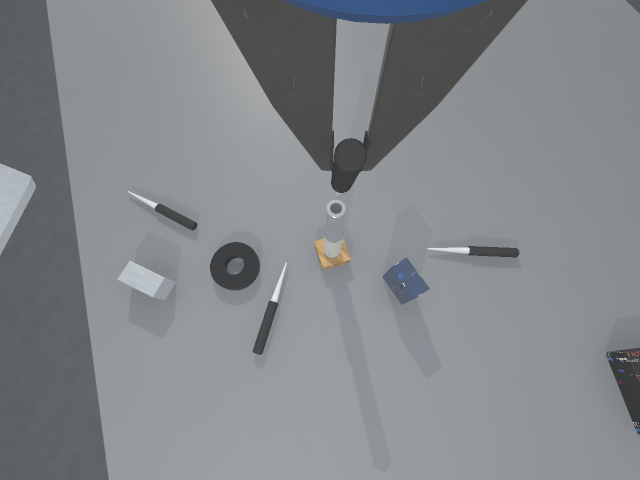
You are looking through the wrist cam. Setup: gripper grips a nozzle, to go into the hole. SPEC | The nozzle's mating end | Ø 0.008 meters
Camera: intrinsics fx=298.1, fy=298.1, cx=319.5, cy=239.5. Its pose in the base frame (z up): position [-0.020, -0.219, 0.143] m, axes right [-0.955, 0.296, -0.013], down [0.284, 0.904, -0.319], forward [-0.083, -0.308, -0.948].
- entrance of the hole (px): (336, 208)
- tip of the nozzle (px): (337, 194)
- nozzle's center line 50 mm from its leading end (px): (341, 182)
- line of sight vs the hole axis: 25°
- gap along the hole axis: 33 mm
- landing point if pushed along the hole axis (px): (335, 213)
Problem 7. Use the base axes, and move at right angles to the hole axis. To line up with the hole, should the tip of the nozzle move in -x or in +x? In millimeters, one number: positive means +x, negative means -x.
-2
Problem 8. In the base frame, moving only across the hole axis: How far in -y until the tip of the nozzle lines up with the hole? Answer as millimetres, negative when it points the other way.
+4
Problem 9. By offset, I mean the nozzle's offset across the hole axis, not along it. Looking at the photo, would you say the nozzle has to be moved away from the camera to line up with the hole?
Yes
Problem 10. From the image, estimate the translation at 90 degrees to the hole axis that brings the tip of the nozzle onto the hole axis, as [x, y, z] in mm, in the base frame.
[-1.5, -4.3, 0.0]
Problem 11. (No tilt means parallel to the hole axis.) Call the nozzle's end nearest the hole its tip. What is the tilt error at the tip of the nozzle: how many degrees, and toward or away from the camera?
20° away from the camera
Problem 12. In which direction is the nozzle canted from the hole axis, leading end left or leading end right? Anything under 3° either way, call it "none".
none
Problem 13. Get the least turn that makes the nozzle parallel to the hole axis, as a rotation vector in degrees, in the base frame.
[19, -6, 0]
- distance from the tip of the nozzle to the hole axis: 5 mm
